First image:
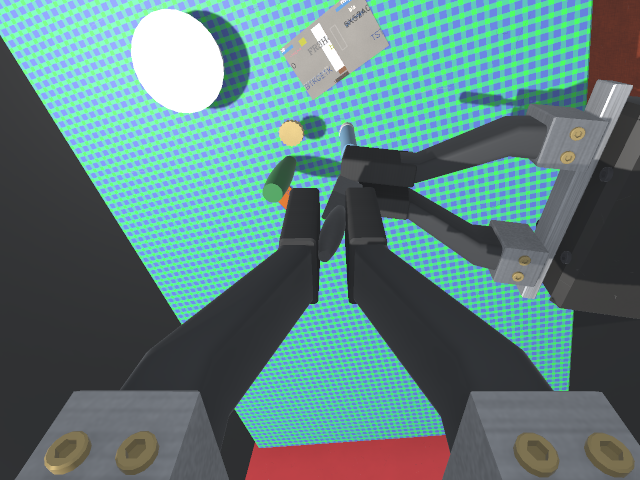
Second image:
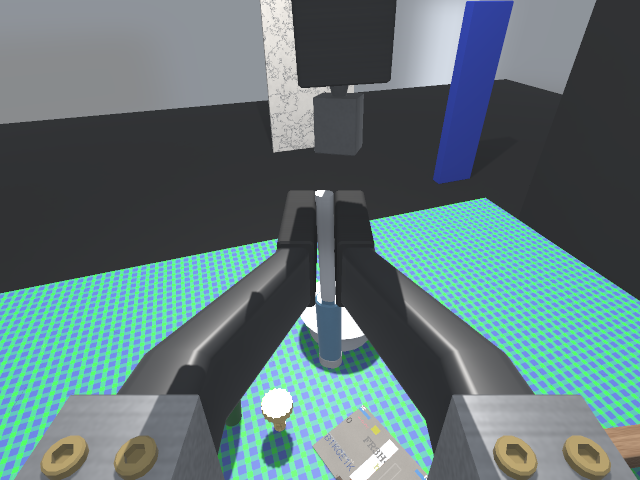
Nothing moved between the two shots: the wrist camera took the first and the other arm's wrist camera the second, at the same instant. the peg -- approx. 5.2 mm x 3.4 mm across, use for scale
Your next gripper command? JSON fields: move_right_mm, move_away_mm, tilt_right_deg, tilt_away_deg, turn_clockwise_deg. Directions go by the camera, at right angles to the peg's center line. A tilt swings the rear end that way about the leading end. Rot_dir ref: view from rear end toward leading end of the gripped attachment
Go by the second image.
{"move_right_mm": -4.4, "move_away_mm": -4.5, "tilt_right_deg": -1, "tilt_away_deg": -10, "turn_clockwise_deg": -4}
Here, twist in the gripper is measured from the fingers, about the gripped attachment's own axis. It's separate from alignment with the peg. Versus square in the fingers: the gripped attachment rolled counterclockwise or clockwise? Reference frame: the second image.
clockwise
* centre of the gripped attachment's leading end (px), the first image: [345, 192]
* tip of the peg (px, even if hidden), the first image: [354, 191]
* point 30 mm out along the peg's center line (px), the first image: [360, 232]
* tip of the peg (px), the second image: [324, 193]
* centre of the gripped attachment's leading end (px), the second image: [338, 149]
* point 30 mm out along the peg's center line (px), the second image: [319, 80]
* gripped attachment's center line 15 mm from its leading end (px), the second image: [339, 90]
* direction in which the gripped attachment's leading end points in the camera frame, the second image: [0.02, 0.87, 0.50]
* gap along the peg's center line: 11 mm
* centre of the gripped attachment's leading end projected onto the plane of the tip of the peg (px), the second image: [339, 184]
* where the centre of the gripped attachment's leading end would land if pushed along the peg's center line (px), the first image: [344, 180]
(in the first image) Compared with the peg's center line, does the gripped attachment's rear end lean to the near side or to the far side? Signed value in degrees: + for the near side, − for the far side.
3
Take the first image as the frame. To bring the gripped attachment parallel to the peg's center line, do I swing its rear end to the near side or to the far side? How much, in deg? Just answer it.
far side, 3°
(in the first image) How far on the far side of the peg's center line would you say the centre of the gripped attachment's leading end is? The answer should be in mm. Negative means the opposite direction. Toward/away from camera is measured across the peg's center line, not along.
-5
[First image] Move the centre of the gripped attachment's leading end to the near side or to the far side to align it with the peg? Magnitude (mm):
far side, 5 mm
